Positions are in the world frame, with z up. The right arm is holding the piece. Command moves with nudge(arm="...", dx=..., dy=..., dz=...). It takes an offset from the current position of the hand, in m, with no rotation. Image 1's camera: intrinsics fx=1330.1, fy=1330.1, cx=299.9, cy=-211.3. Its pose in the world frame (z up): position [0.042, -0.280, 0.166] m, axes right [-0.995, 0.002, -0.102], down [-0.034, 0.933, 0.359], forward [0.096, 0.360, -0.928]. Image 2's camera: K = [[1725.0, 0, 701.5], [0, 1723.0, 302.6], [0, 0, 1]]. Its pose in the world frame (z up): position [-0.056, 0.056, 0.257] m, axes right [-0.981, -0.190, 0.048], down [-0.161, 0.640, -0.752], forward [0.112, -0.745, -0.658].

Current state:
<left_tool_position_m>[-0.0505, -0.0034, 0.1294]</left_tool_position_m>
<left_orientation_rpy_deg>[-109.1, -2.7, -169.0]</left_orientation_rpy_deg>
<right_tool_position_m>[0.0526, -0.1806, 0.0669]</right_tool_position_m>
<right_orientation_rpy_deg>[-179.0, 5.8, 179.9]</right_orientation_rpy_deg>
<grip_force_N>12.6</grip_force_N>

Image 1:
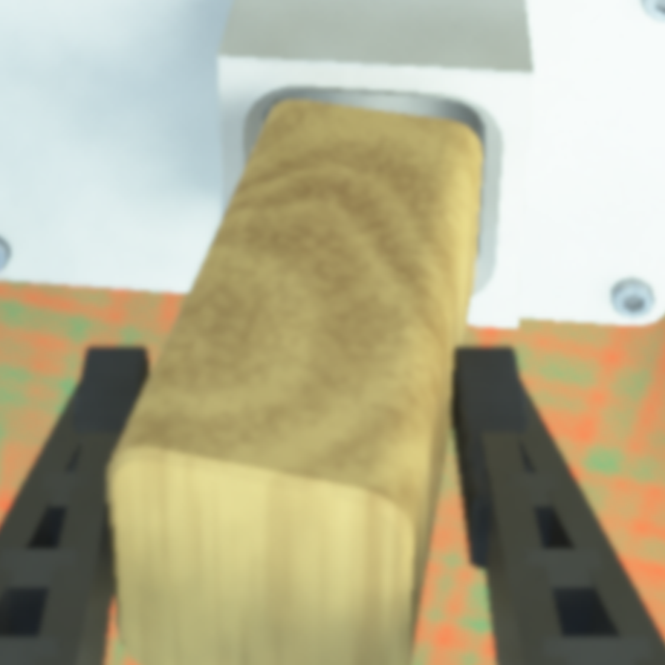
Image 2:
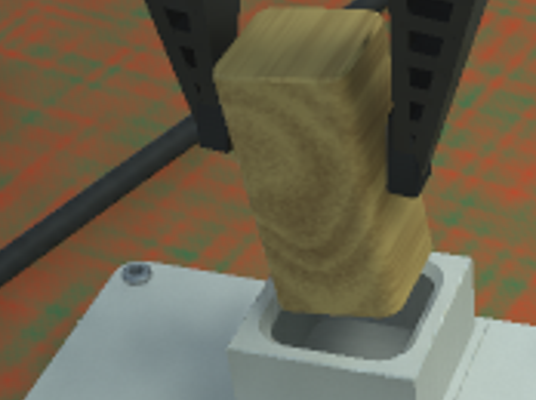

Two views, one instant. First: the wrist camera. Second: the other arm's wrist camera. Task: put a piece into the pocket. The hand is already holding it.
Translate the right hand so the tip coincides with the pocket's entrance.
nudge(arm="right", dx=0.0002, dy=0.0029, dz=-0.0036)
